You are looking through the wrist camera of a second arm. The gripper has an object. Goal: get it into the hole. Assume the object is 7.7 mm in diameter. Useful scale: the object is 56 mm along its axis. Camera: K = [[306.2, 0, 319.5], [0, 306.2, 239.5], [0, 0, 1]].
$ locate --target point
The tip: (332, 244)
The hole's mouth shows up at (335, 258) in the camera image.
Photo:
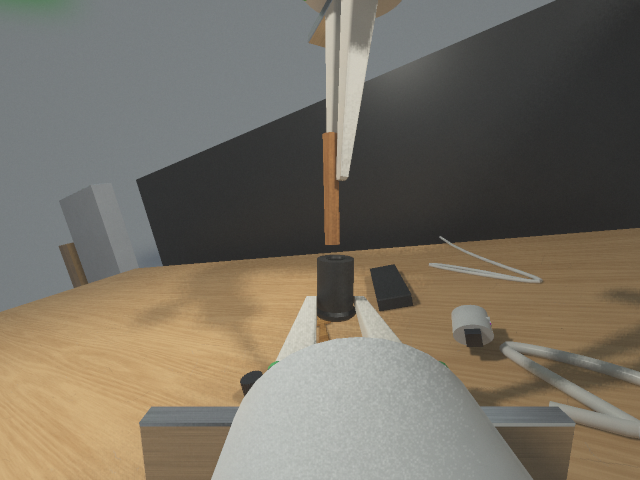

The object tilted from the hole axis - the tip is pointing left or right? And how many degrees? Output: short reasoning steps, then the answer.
Tip at (332, 244)
50 mm back along its center line: (330, 146)
If it were straight, that would be at (333, 145)
The difference has a component of 2.6 px left
At about 1.99 px/mm, that's 2.6 / 1.99 = 1.3 mm
Its rear end leans asin(1.3 / 50) = 1° that way, so its tip points right
So: 1° right
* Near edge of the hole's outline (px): (335, 260)
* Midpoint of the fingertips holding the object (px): (336, 181)
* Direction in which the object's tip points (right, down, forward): [0.02, 1.00, 0.10]
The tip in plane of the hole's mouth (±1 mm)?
No
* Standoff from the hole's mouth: 7.4 mm
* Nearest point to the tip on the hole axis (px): (335, 244)
